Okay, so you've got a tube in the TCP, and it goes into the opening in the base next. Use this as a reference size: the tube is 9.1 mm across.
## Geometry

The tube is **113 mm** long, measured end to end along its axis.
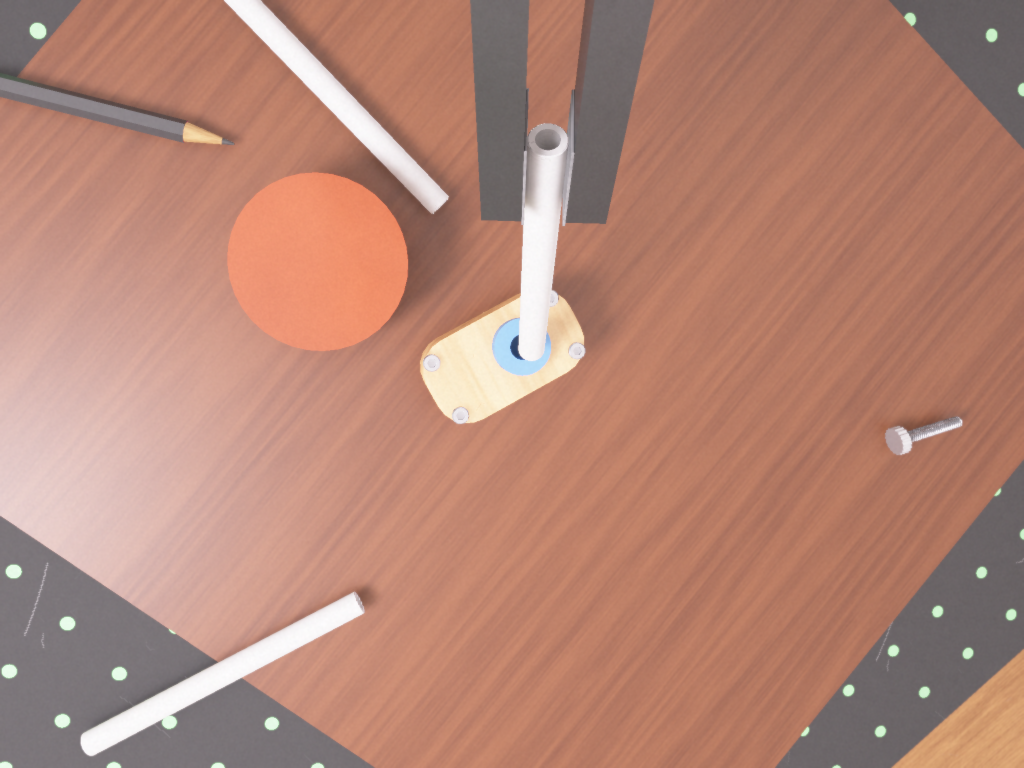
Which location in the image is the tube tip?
[531, 348]

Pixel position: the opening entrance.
[523, 347]

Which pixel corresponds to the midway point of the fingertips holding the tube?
[543, 196]

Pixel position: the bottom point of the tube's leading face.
[531, 360]

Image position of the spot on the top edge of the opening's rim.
[523, 333]

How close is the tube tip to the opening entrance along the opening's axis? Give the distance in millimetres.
Can't tell exactly from nearly end-on: about 4 to 34 mm. A side view would help.

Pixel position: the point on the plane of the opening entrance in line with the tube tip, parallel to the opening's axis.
[526, 347]

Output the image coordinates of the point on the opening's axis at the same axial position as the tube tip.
[527, 348]

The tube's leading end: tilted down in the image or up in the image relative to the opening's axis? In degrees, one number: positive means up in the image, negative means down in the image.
-27.1

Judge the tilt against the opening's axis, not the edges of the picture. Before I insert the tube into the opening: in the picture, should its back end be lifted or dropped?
Dropped

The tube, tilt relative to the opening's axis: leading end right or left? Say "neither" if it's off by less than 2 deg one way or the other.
right

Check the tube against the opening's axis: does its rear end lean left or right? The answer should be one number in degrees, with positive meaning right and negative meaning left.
-8.2
